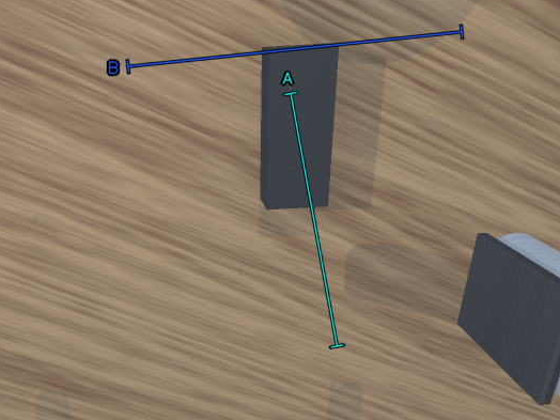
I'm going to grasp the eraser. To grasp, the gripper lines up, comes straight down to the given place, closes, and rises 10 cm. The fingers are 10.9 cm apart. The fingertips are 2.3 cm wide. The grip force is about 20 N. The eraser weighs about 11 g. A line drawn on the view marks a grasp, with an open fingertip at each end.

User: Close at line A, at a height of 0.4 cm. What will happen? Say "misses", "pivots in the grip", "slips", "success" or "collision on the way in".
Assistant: collision on the way in
